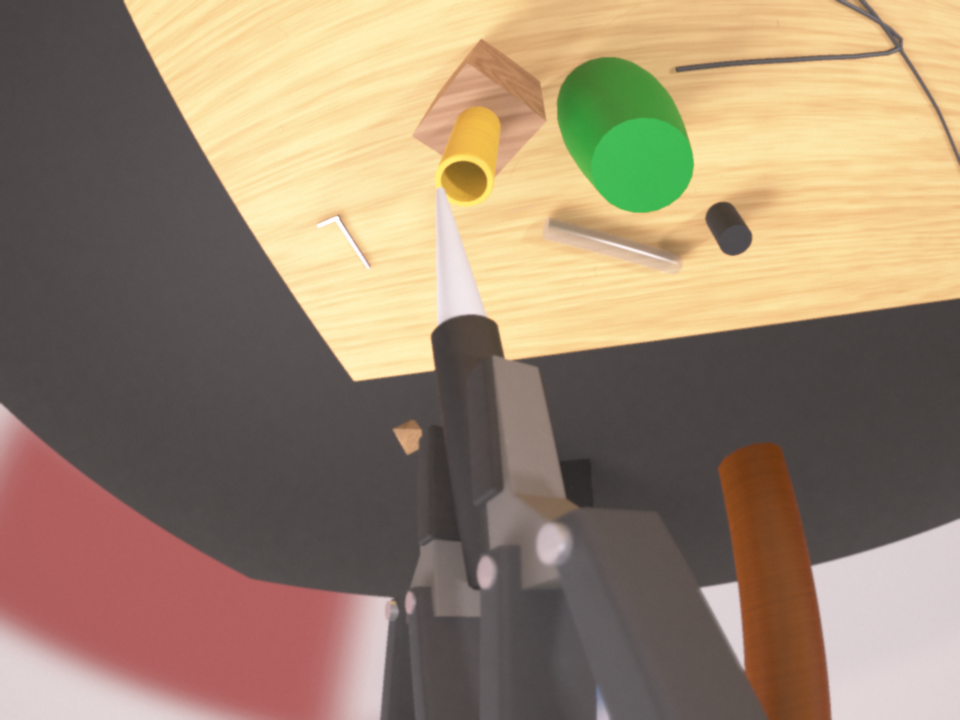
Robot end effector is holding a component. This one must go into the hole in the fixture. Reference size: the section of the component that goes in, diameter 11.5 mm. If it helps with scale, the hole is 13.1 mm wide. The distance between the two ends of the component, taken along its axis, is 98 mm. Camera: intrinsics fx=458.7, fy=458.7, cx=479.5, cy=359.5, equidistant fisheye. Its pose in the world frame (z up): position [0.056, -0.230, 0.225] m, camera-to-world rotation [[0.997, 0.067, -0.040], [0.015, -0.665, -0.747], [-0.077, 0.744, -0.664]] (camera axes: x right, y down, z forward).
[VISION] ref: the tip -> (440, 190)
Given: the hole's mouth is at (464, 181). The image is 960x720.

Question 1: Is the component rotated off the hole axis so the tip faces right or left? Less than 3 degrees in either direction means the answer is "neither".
Left
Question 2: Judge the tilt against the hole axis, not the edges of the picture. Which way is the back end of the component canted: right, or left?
It's canted right.
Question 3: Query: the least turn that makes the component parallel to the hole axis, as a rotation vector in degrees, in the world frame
[-17, -14, 0]
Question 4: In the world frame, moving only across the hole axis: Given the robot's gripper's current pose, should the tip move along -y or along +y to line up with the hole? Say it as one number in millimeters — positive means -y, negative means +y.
-1
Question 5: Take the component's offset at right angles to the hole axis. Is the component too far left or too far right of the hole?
left
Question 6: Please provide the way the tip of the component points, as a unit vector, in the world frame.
[-0.24, 0.28, -0.93]
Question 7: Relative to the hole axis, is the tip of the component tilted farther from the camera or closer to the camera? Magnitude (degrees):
Closer, 13 degrees
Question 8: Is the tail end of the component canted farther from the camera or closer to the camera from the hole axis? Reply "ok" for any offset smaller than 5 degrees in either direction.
Farther
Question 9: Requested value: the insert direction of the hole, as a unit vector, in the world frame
[0.00, 0.00, -1.00]
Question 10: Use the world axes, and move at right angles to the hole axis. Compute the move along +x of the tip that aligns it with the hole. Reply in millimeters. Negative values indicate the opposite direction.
6
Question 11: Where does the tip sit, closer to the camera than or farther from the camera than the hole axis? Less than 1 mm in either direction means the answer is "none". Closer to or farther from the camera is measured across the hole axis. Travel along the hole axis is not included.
Farther
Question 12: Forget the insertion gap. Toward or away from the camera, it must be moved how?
Toward the camera
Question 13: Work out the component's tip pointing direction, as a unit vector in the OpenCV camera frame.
[-0.17, -0.89, 0.42]
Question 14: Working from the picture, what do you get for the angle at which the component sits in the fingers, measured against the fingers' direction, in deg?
14 degrees
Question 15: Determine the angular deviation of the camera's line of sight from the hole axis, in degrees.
27 degrees
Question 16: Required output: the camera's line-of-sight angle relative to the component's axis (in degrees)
44 degrees
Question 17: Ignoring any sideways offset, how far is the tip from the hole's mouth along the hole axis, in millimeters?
4 mm
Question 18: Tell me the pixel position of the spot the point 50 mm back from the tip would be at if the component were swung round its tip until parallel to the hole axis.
(402, 313)
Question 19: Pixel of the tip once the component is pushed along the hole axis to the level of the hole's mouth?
(442, 184)
